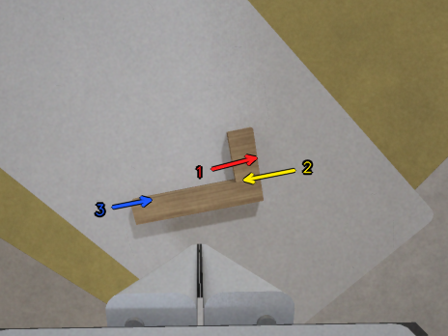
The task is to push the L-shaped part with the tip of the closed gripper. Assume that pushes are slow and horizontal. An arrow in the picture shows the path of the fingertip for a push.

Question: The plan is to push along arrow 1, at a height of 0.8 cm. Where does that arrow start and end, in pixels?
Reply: From (212, 169) to (254, 158)

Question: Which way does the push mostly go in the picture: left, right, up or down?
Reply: right

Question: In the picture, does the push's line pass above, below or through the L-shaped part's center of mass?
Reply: Above it

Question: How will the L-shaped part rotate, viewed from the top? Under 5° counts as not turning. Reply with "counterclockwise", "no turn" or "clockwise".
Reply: clockwise
